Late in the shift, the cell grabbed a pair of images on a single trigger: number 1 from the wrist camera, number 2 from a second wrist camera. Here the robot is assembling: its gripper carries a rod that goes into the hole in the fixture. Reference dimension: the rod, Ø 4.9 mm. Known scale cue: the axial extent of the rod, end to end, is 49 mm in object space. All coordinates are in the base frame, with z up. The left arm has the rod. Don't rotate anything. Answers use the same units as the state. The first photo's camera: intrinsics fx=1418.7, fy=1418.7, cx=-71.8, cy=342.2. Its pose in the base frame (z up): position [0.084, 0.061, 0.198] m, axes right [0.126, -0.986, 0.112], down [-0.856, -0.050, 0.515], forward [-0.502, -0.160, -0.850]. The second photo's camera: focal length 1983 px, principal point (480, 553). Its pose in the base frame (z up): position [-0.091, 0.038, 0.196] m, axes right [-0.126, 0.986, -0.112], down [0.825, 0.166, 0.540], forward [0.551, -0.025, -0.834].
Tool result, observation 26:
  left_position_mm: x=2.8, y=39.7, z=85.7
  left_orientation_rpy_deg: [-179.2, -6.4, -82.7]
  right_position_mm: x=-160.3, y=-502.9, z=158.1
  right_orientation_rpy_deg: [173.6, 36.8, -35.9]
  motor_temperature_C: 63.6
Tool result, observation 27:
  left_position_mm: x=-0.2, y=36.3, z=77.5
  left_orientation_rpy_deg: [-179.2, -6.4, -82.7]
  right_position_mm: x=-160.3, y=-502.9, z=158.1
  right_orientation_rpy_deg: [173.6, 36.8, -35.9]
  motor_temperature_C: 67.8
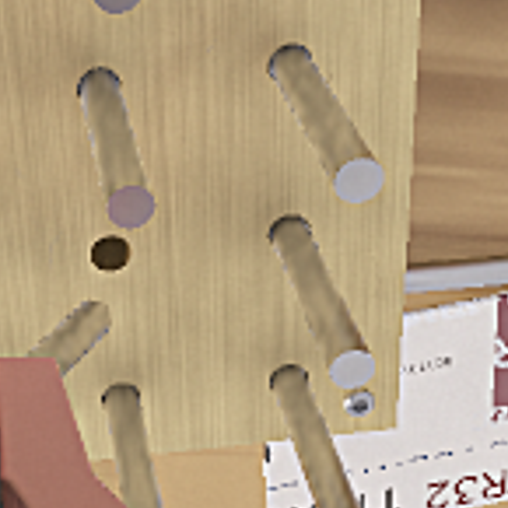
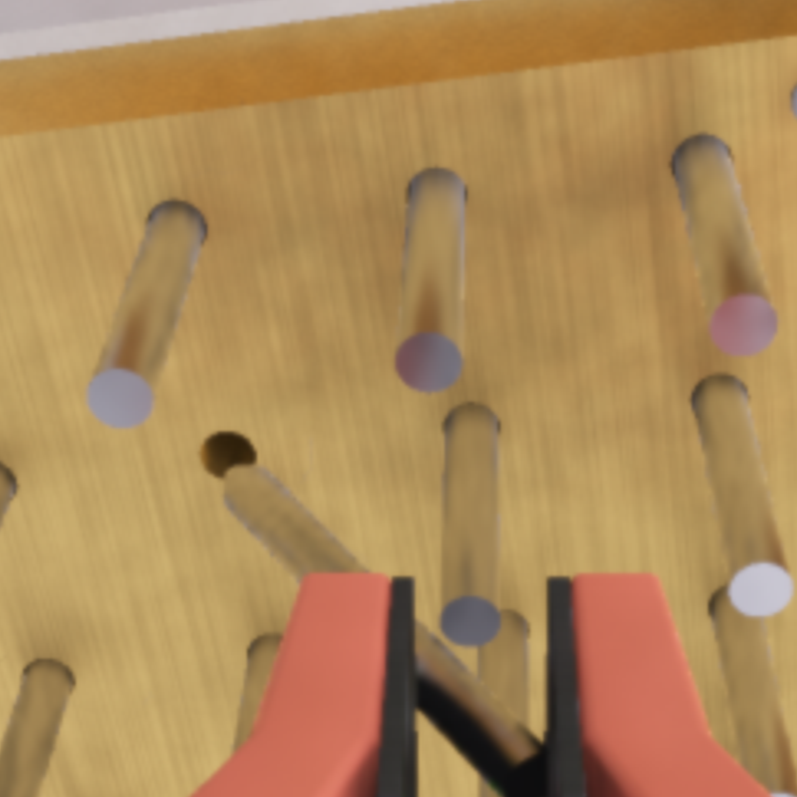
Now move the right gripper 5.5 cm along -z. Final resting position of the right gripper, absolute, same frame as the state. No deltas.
x=-160.3, y=-502.9, z=103.1
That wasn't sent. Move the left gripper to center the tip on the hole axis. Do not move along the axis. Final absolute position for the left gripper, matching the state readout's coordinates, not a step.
x=2.9, y=35.0, z=77.7
